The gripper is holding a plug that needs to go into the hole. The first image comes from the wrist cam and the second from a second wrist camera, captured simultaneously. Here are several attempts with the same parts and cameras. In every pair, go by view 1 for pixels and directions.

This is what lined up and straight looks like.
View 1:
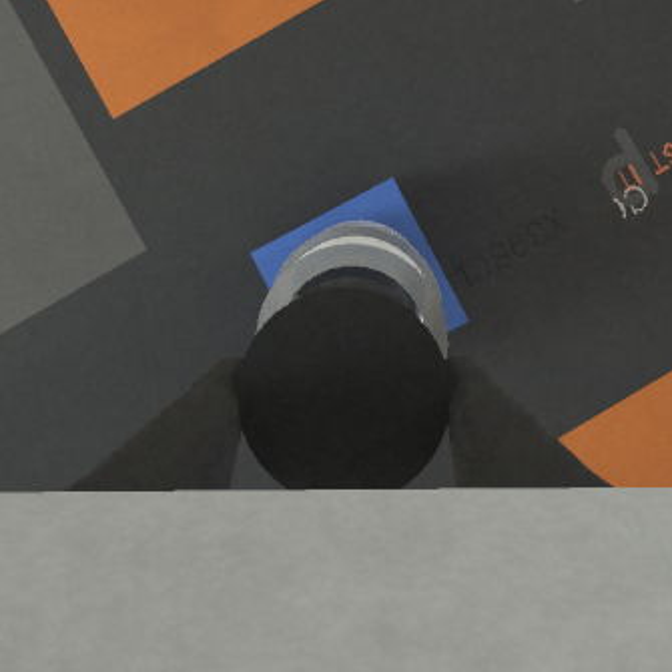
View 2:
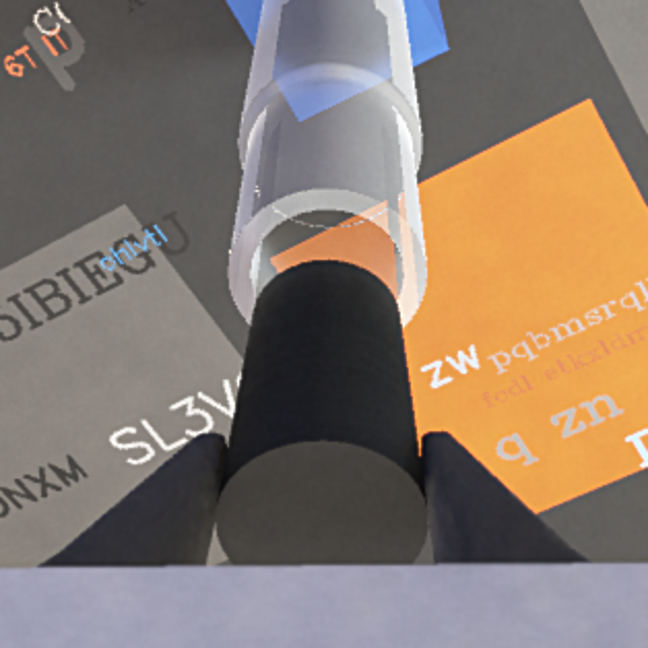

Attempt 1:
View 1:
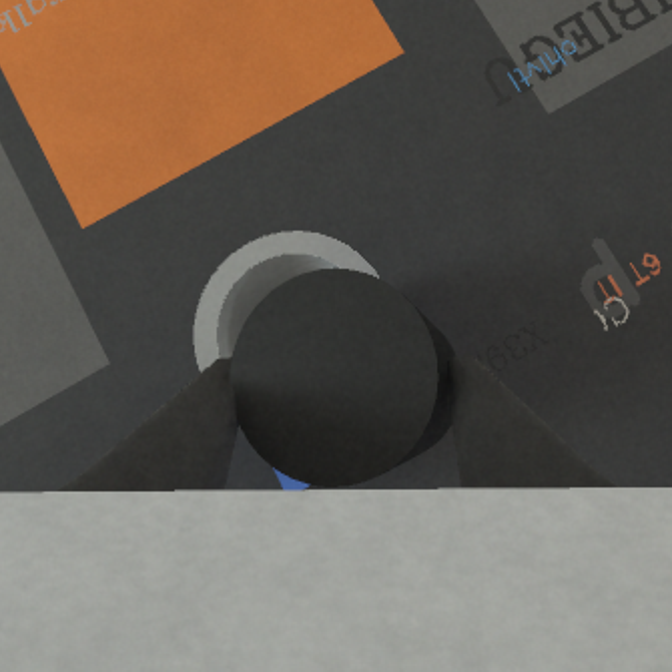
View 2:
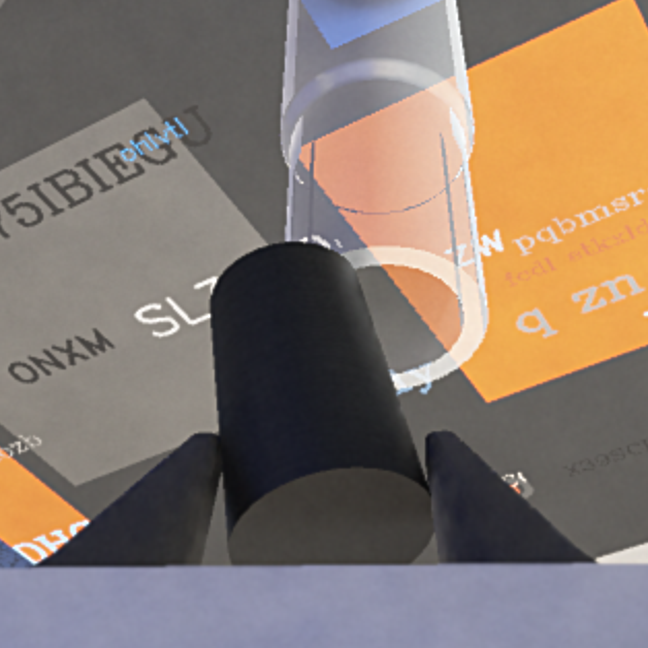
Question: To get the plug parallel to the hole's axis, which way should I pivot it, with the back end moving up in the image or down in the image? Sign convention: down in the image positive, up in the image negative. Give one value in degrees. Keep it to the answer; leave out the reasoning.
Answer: -1
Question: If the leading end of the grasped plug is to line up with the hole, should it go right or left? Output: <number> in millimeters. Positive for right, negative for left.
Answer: -13.3
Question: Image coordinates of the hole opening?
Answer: x=294, y=330

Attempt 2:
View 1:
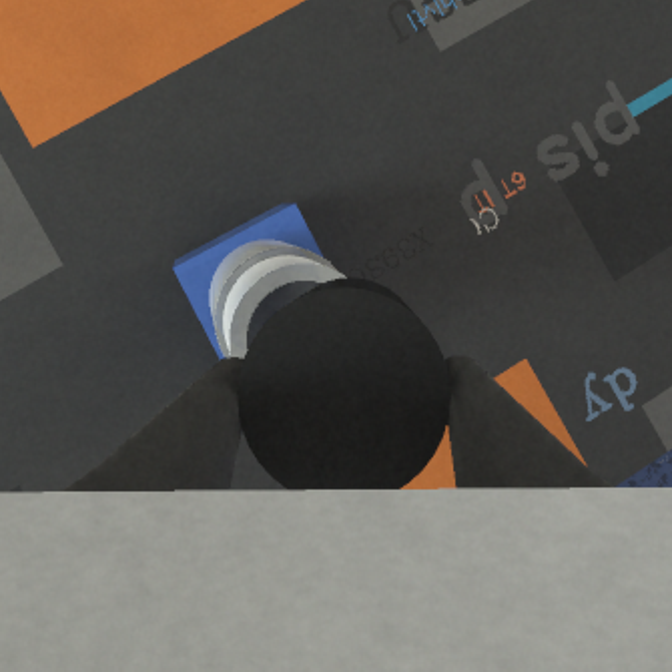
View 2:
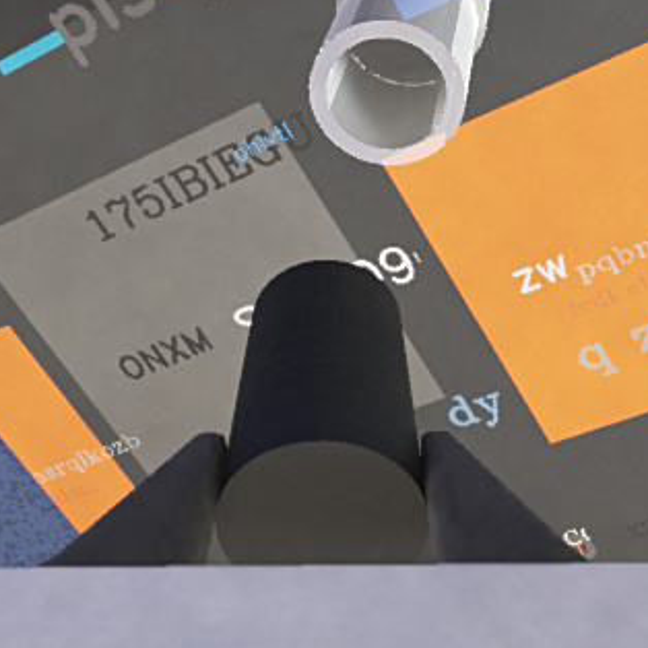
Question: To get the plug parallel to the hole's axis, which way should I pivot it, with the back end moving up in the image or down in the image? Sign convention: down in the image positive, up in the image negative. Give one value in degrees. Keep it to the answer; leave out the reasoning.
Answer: 0
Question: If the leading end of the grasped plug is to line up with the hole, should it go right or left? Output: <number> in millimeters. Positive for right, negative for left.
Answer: -0.1
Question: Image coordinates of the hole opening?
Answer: x=303, y=338
